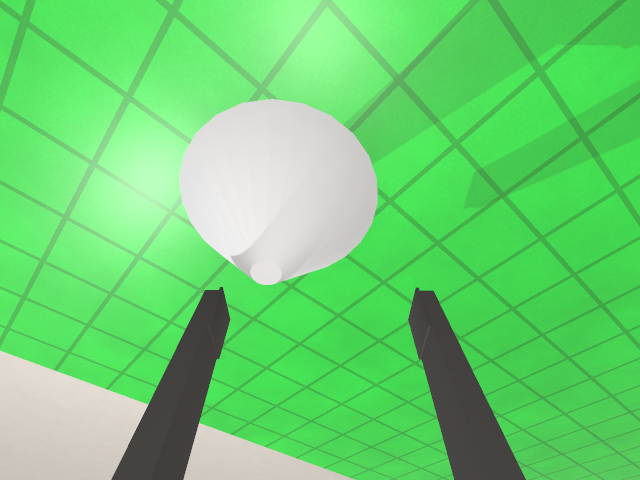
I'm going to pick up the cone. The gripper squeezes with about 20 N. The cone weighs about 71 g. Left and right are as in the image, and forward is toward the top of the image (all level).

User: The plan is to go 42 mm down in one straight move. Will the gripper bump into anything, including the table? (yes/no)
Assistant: yes
